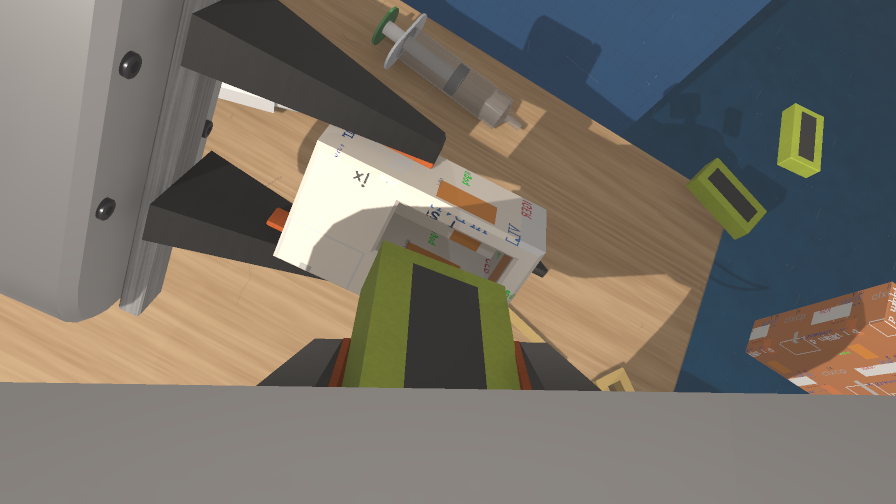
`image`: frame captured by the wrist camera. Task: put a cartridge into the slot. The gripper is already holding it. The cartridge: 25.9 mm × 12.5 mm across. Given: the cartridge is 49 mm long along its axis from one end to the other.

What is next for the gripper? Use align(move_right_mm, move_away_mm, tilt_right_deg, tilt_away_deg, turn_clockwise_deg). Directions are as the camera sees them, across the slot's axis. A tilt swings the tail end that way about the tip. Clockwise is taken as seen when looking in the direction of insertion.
align(0.4, -0.2, -7, 6, 2)
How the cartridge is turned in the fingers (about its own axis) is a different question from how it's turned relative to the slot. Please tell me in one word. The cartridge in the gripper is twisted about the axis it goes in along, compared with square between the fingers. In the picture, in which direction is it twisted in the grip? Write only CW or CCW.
CW
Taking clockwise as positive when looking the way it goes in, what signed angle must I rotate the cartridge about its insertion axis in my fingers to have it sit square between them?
-22°
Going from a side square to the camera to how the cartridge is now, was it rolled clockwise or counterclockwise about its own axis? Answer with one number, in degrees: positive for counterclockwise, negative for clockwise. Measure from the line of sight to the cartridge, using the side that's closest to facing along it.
-22
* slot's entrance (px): (442, 256)
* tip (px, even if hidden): (432, 286)
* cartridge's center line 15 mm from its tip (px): (431, 332)
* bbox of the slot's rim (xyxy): [374, 204, 513, 303]
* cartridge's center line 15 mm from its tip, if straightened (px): (419, 335)
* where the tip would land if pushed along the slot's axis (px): (440, 256)
